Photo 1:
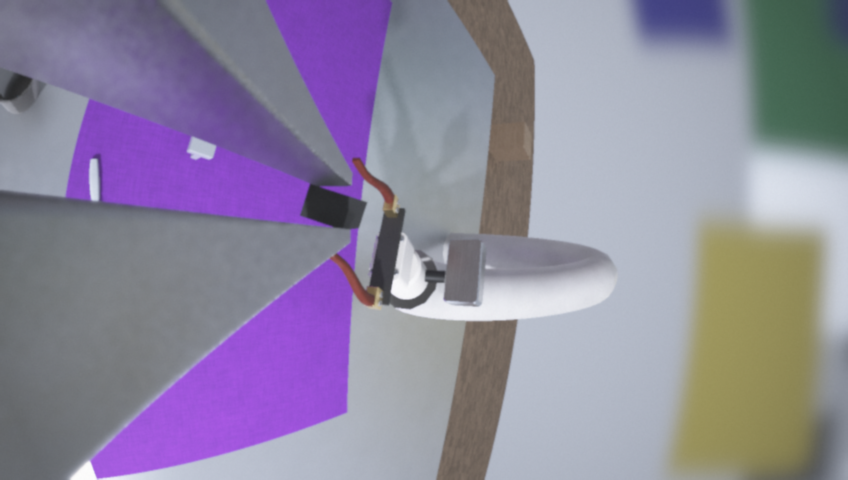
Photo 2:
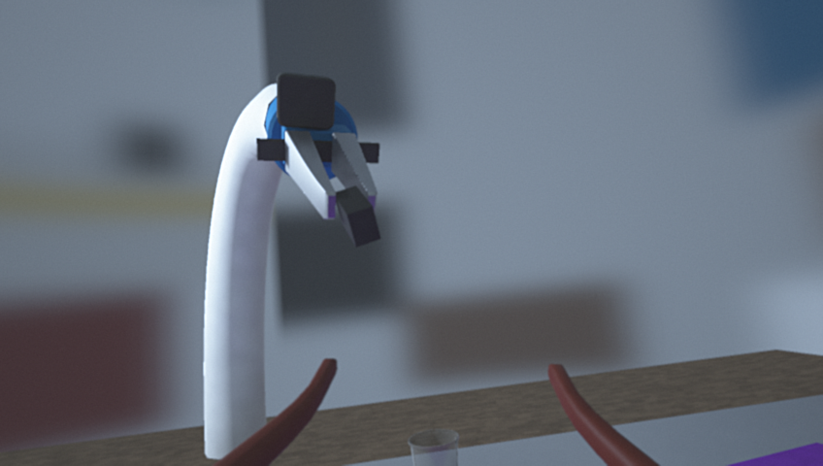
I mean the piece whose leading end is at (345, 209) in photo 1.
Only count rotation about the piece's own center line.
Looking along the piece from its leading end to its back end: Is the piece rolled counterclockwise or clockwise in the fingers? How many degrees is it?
17° counterclockwise

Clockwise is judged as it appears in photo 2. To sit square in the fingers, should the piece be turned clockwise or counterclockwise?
clockwise

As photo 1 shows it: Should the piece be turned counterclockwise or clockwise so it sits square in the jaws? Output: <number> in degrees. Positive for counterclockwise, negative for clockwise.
17

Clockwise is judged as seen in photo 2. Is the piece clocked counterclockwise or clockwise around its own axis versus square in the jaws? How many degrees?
17° counterclockwise
